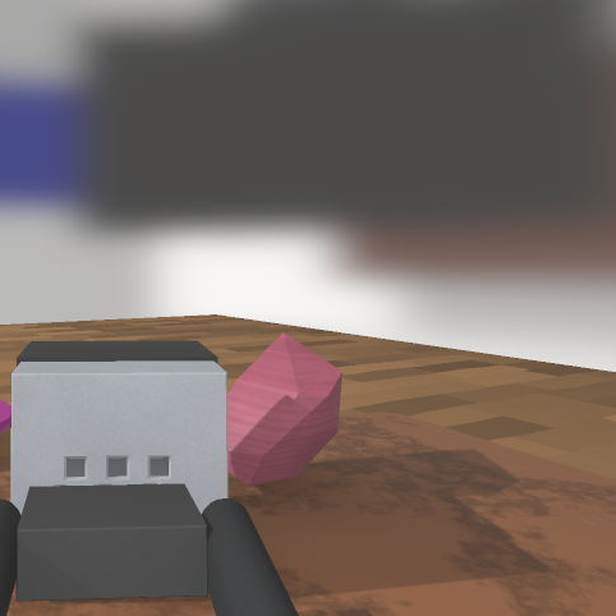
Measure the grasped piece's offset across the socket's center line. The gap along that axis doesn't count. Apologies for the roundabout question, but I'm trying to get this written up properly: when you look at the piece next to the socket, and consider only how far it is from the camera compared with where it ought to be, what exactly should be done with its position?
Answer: Move it closer to the camera

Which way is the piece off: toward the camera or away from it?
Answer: Away from the camera, 1.8 mm.

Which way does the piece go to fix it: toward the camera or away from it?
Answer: Toward the camera, 1.8 mm.

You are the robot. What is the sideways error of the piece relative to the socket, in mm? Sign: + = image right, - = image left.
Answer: -3.8 mm

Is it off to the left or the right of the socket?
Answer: left

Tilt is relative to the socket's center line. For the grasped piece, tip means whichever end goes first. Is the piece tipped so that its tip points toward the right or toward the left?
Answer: Its tip points toward the left.

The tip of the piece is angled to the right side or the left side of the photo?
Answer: It is angled to the left side.

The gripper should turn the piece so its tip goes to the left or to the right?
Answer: So the tip goes to the right.

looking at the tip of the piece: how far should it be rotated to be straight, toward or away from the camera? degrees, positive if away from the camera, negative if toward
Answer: -4°

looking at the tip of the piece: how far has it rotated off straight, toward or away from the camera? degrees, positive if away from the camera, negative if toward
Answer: +4°

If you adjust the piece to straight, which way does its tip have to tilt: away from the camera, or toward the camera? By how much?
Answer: Toward the camera, 4 degrees
